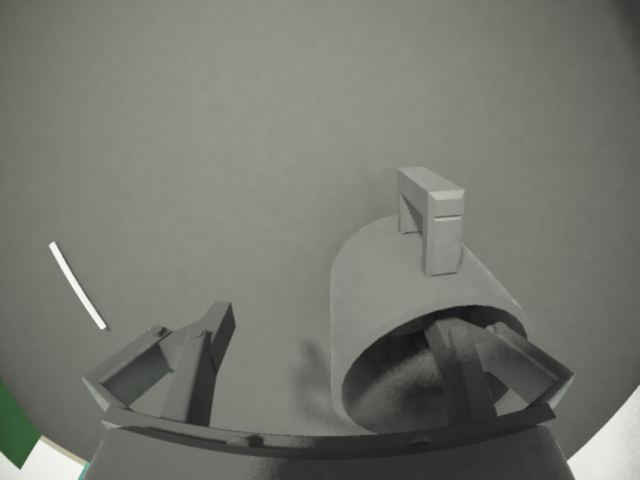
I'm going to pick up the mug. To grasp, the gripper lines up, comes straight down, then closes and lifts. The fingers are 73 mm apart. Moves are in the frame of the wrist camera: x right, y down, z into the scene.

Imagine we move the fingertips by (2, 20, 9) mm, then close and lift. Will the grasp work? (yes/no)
yes

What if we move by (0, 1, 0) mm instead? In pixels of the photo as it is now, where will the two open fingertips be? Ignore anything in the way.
(233, 316) and (423, 315)

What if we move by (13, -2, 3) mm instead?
(267, 309) and (450, 305)

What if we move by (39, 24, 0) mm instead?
(334, 375) and (499, 360)

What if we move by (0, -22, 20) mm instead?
(244, 256) and (410, 254)

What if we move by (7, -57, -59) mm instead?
(187, 101) and (531, 109)

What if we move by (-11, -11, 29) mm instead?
(227, 276) and (381, 276)

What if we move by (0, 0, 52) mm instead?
(259, 292) and (392, 291)

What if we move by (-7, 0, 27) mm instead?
(236, 301) and (391, 301)
